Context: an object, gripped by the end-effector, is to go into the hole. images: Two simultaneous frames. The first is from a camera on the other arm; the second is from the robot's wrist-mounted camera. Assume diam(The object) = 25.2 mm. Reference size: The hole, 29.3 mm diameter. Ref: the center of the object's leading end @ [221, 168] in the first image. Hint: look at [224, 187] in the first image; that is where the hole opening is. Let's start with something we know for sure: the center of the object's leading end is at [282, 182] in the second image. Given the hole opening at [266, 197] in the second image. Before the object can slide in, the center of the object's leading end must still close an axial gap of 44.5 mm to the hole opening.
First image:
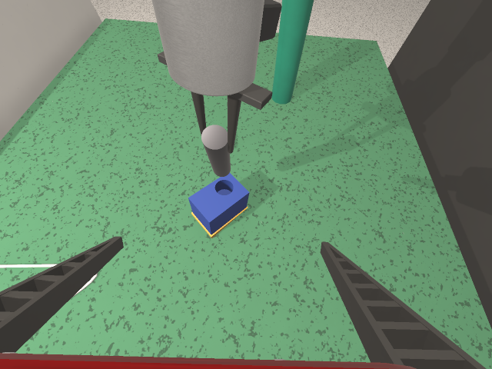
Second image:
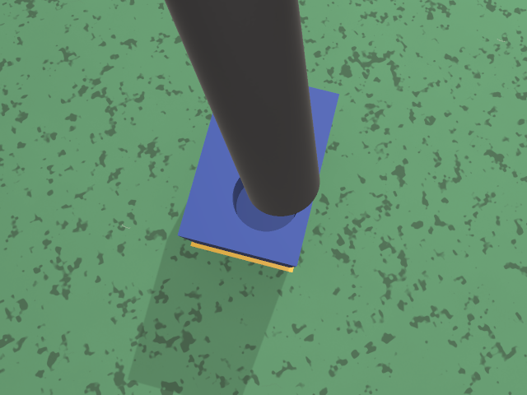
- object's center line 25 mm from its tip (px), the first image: [220, 162]
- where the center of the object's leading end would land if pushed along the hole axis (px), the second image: [278, 201]
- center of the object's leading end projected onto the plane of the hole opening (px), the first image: [222, 185]
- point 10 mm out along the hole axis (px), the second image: [266, 194]
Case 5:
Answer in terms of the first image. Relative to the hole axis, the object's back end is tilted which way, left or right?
left
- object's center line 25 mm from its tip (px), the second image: [271, 142]
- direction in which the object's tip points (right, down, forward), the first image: [-0.10, 0.22, 0.97]
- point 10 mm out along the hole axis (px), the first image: [224, 184]
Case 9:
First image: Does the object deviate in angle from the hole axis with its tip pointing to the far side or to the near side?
far side
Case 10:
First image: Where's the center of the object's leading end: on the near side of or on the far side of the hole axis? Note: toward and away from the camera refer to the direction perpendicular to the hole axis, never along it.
far side
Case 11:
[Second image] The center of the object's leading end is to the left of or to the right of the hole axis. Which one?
right
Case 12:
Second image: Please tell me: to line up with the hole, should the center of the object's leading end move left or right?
left
